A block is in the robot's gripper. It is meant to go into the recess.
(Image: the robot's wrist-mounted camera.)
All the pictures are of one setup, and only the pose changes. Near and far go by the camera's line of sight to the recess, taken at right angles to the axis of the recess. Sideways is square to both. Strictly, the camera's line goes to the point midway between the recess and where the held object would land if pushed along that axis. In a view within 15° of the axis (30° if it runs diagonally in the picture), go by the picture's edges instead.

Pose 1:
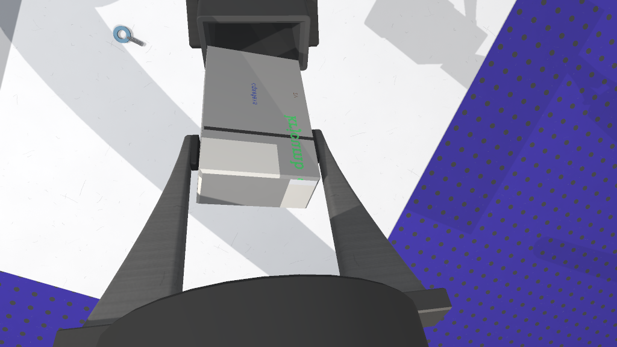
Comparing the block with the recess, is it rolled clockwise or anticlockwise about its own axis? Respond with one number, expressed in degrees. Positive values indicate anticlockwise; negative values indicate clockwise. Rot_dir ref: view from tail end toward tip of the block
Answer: -12

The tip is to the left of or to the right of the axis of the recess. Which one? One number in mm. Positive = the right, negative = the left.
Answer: -3.1

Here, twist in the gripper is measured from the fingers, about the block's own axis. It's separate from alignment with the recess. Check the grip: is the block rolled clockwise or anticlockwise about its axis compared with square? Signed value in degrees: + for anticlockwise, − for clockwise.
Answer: -12

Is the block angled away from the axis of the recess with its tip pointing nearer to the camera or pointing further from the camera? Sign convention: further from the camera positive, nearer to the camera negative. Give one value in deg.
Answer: 0
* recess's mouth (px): (256, 45)
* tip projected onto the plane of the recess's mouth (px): (249, 46)
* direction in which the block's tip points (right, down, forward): [-0.14, -0.77, 0.63]

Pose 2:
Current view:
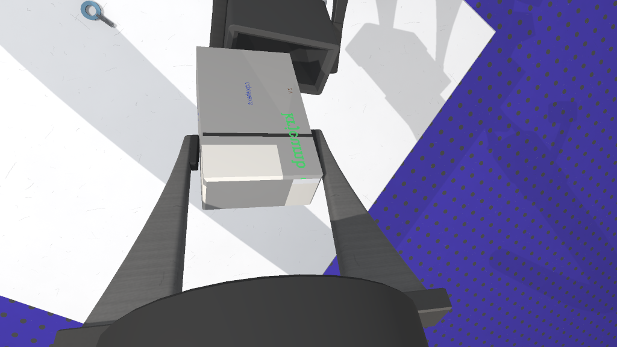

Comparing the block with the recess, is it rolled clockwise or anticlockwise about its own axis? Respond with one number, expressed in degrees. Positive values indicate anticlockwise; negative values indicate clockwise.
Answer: 4

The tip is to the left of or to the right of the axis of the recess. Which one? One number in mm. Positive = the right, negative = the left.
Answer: -17.1

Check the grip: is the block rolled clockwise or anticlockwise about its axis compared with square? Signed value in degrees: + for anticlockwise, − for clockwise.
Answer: -9

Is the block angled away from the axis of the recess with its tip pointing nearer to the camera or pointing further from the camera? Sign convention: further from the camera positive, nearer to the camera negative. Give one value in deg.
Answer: -3
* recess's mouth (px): (279, 63)
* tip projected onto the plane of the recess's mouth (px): (241, 56)
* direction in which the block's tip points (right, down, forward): [-0.21, -0.79, 0.58]

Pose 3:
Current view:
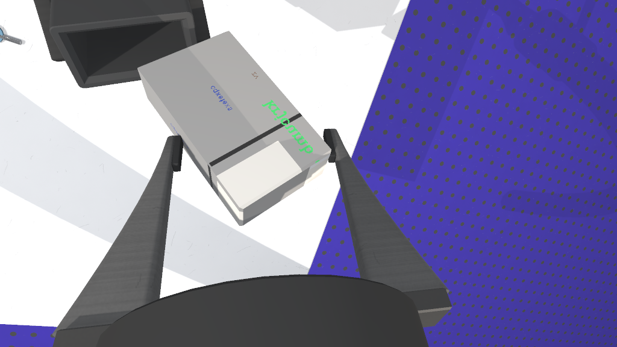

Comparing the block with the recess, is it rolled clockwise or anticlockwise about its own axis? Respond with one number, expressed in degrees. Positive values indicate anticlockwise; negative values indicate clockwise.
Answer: 0

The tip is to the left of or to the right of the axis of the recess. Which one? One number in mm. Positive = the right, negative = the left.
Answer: 19.4

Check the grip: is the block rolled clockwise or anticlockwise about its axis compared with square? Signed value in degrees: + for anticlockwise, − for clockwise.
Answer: -4

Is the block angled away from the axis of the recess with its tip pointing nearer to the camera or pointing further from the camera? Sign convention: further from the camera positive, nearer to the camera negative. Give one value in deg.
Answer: -7
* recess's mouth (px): (134, 52)
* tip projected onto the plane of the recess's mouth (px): (183, 46)
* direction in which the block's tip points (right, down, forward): [-0.61, -0.74, 0.27]

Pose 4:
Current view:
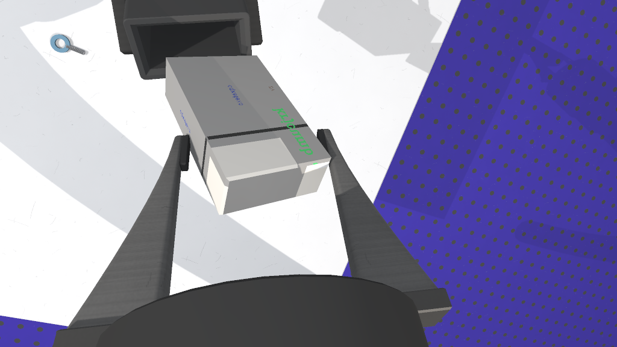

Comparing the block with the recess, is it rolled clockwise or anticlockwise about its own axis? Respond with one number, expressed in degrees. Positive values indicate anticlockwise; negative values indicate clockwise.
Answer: -13

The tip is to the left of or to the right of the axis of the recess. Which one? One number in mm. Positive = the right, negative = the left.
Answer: 6.3

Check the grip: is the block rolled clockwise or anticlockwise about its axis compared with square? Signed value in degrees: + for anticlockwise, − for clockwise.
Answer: -13
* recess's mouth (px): (193, 47)
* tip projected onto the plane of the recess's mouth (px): (209, 56)
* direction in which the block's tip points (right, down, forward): [-0.47, -0.70, 0.54]

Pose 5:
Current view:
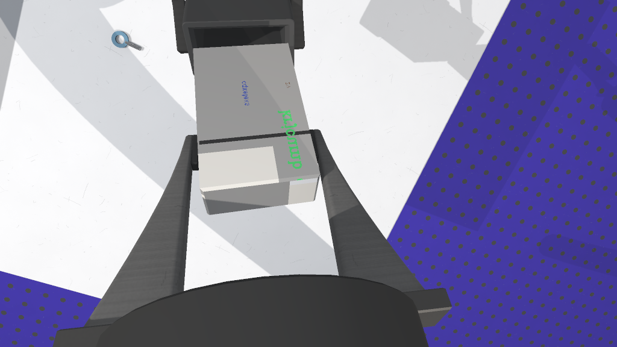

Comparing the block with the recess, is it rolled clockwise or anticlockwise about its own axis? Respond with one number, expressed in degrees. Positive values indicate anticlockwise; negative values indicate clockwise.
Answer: -1

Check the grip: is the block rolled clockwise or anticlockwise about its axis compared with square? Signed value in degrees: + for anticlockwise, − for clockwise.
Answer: 0

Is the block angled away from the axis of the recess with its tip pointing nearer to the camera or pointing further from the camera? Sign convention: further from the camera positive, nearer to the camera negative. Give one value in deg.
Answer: -6
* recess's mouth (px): (242, 49)
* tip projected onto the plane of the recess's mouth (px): (241, 34)
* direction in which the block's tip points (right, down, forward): [-0.19, -0.83, 0.53]

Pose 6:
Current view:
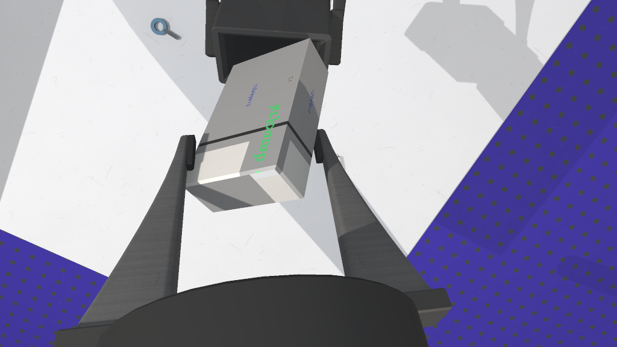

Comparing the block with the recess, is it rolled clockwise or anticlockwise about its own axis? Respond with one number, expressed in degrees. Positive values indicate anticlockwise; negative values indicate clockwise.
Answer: 31

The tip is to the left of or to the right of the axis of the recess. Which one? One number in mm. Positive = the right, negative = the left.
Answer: 4.0

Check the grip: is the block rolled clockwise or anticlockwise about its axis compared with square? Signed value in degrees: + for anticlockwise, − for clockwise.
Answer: 31

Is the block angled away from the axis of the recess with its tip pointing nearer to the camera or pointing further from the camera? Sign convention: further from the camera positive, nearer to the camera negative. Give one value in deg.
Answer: -2
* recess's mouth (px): (272, 60)
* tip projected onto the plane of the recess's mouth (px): (281, 61)
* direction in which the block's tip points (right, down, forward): [0.15, -0.78, 0.61]

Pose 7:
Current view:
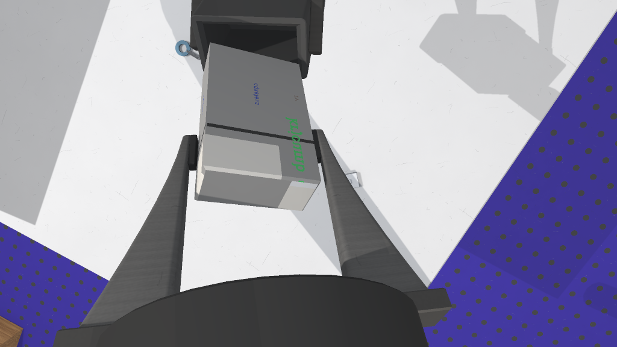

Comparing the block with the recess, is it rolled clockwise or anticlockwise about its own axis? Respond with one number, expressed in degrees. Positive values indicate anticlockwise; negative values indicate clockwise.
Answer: -22

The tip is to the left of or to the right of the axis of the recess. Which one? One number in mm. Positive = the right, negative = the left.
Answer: 3.0

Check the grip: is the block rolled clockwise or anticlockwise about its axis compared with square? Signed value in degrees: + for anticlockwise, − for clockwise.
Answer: -17
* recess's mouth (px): (251, 49)
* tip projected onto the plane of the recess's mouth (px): (255, 56)
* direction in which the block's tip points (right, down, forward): [-0.14, -0.77, 0.63]

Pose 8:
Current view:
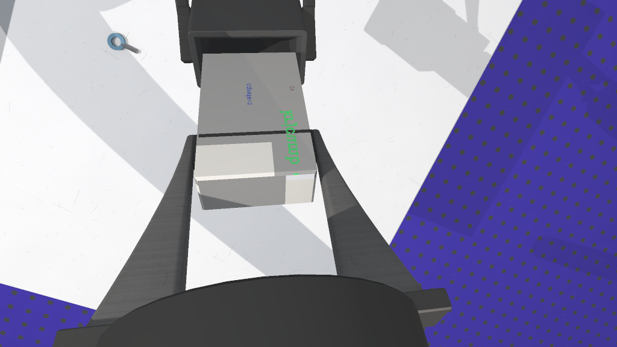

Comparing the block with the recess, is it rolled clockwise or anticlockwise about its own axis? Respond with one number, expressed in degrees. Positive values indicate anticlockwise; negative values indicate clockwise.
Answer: 0

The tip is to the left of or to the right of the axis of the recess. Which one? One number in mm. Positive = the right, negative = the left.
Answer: 0.0

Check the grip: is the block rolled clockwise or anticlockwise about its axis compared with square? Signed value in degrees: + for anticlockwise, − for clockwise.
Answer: 0

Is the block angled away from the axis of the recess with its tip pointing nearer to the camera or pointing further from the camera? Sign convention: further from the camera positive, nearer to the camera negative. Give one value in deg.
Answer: 0
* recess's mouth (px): (250, 61)
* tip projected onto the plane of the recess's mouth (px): (250, 61)
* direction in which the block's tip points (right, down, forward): [-0.14, -0.77, 0.63]
